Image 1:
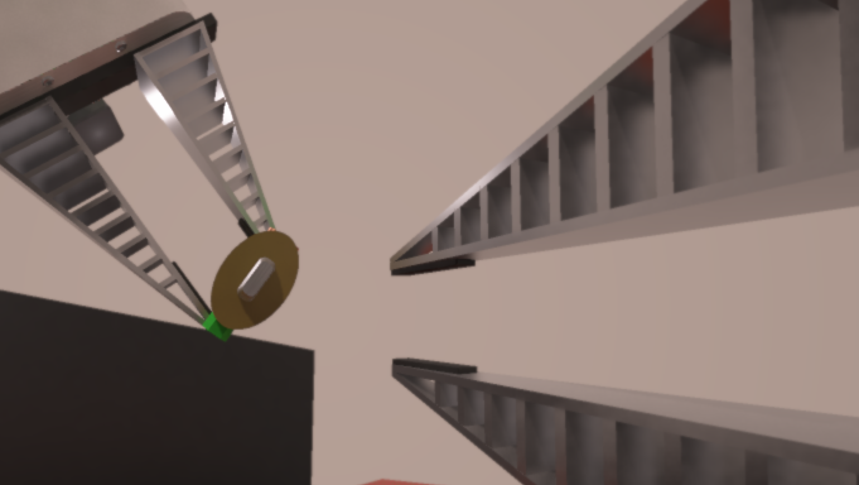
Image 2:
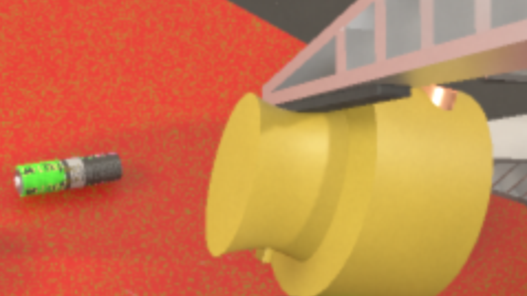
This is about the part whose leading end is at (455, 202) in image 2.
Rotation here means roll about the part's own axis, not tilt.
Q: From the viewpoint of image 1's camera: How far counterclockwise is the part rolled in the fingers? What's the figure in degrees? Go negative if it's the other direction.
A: 18.6
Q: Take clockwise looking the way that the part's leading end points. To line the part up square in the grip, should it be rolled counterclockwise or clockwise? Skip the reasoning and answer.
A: Counterclockwise
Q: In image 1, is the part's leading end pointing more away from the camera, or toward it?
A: Toward
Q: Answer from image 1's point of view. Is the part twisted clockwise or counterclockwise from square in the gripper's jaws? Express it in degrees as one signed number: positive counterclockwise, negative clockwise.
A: 18.6
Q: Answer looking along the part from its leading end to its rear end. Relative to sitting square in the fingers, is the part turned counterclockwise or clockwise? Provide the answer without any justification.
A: Counterclockwise
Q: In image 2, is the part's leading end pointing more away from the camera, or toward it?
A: Away
